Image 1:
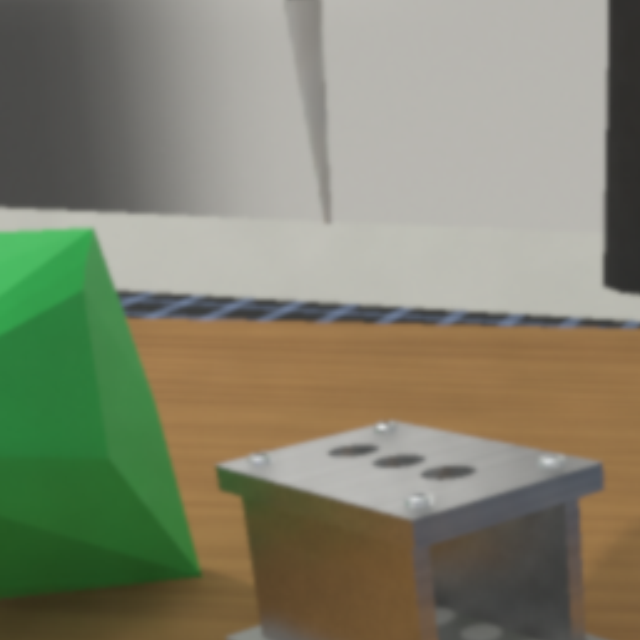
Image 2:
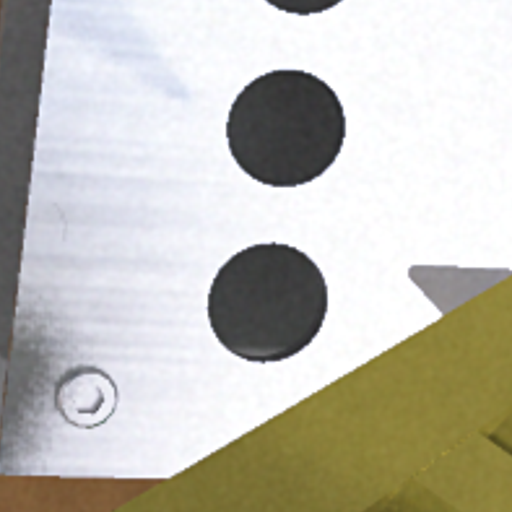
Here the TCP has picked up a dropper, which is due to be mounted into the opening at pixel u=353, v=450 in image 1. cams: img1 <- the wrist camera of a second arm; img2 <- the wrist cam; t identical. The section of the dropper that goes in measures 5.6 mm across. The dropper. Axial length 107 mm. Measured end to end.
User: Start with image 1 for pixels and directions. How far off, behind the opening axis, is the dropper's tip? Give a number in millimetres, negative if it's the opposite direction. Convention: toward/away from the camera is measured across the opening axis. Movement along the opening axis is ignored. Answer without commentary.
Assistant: -7
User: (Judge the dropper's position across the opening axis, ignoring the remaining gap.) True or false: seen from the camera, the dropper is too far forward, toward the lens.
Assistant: True
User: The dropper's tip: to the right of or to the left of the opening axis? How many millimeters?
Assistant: 0 mm
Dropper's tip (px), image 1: [328, 223]
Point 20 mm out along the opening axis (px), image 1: [339, 326]
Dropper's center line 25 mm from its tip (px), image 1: [306, 39]
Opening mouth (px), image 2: [268, 302]
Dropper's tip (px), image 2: [416, 273]
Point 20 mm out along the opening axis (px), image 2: [308, 333]
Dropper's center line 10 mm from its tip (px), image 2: [449, 288]
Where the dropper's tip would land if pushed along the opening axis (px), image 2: [325, 228]
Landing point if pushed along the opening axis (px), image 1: [355, 459]
